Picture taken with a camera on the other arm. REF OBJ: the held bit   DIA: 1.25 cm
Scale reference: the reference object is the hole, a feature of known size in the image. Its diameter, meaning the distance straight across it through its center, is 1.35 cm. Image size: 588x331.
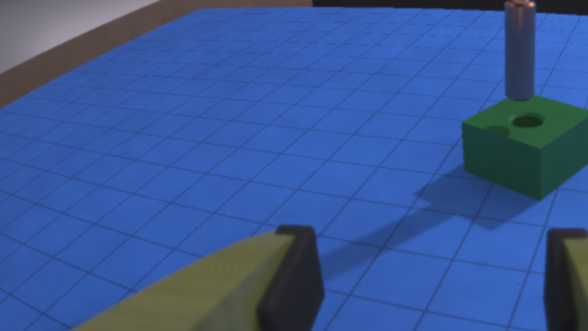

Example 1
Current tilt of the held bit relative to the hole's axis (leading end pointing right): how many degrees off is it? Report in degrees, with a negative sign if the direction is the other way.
-1
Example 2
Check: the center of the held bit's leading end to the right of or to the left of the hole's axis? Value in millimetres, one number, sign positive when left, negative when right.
3.0
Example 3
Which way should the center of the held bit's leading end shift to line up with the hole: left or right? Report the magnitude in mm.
3.0 mm right
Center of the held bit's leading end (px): (519, 96)
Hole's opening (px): (526, 119)
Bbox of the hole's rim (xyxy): [511, 113, 542, 126]
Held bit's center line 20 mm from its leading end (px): (519, 51)
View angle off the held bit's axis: 68 degrees
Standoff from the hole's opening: 11.5 mm
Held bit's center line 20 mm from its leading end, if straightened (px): (518, 51)
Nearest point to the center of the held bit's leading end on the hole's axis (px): (526, 95)
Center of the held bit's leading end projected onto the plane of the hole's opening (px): (519, 121)
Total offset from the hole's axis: 3.6 mm
